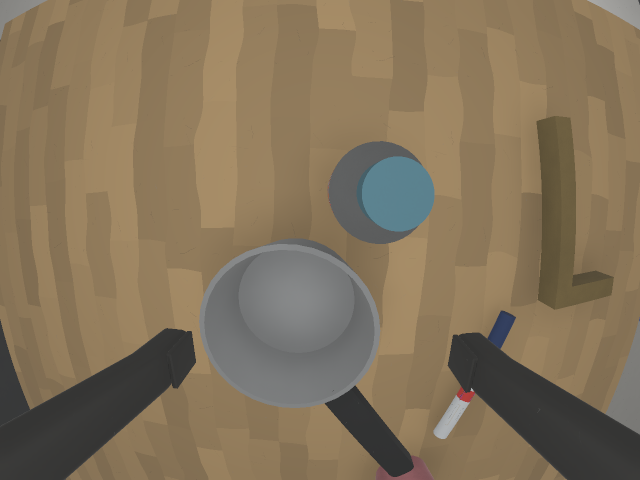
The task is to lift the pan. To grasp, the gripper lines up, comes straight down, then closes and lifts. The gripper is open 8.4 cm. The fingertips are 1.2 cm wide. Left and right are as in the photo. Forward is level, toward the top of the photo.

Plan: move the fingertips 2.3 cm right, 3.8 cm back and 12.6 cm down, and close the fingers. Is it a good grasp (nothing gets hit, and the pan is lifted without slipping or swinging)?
Yes
